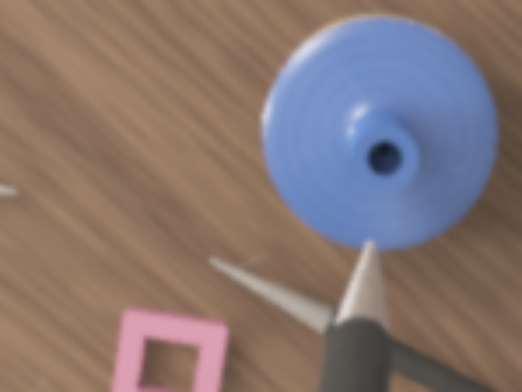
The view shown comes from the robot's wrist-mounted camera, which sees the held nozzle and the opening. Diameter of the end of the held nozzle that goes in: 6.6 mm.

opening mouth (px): (384, 158)
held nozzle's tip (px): (371, 245)
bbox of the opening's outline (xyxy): [366, 140, 402, 176]
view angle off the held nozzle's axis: 20.0 deg
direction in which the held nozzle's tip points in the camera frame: [0.02, -0.29, 0.96]
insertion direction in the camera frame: [-0.03, -0.15, 0.99]
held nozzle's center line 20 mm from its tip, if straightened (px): (374, 279)
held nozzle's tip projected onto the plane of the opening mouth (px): (364, 153)

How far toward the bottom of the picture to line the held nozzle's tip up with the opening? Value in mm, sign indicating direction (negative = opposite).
1.0

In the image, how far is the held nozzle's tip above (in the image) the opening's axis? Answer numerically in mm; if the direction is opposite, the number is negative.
1.0

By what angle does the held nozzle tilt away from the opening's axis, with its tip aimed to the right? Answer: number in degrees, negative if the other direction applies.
3.3

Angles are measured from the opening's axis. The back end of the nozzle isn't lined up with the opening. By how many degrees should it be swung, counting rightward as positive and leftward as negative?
+3.3°

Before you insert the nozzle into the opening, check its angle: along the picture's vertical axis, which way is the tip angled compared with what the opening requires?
Up

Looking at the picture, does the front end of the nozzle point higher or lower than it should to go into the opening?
higher
